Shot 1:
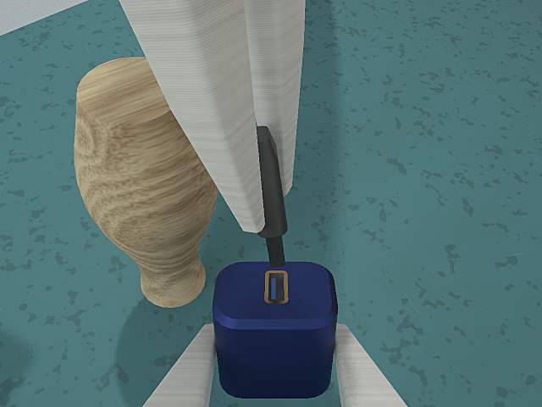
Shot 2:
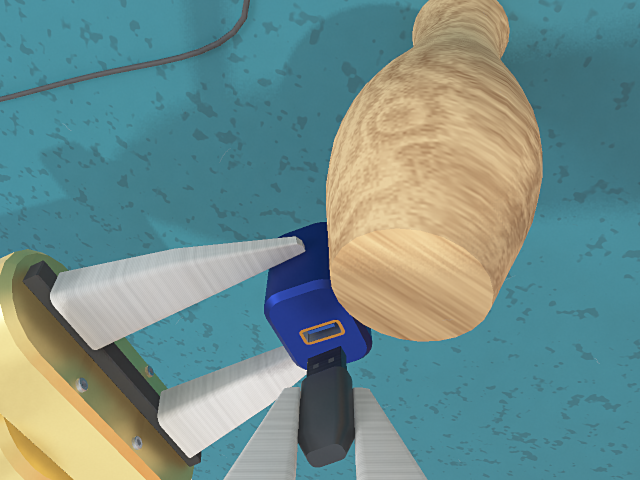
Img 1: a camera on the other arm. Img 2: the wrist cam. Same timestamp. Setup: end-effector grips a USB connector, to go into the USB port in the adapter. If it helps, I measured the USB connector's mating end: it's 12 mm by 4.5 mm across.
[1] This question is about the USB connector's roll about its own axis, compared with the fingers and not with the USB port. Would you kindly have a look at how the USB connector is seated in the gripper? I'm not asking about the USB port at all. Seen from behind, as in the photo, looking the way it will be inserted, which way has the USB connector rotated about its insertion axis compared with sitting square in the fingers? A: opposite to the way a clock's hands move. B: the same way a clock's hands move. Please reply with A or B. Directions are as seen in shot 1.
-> A
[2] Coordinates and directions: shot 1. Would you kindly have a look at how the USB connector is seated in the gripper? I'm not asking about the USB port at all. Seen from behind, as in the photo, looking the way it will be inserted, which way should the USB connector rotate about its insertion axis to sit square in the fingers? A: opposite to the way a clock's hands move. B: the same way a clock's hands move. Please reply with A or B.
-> B
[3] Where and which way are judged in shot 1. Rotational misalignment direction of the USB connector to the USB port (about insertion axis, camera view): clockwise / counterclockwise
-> counterclockwise
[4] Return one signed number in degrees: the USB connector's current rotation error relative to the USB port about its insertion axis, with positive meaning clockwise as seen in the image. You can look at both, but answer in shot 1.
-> -3
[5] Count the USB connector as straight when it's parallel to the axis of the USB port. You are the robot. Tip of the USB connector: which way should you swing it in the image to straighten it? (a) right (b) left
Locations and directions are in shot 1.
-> b
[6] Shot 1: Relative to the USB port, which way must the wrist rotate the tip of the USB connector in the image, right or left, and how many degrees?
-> Left, 7 degrees
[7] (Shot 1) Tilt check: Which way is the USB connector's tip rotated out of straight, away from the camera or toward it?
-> The tip is rotated 2° toward the camera.
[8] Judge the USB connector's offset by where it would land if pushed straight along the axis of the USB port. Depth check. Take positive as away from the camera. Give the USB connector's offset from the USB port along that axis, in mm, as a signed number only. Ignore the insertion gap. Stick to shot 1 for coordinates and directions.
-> +2
